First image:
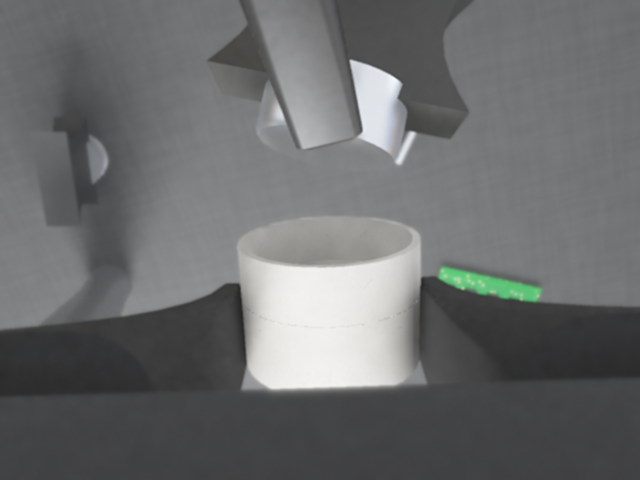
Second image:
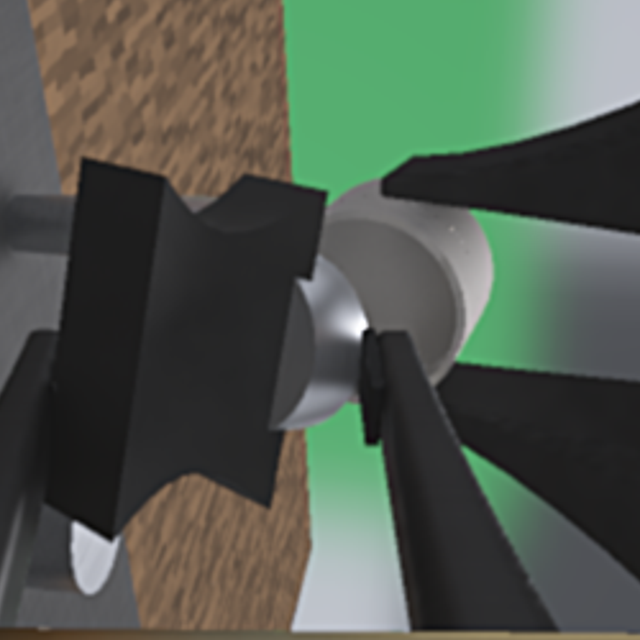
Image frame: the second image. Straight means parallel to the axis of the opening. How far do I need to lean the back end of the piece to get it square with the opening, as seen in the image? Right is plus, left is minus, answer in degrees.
23.1°

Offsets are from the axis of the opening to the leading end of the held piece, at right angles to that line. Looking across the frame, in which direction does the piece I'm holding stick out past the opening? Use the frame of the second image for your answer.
To the left.

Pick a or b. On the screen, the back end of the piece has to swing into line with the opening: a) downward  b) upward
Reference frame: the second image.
a

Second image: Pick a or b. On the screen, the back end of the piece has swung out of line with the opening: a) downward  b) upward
b

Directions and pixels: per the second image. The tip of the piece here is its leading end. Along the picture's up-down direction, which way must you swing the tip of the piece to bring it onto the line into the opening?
Upward
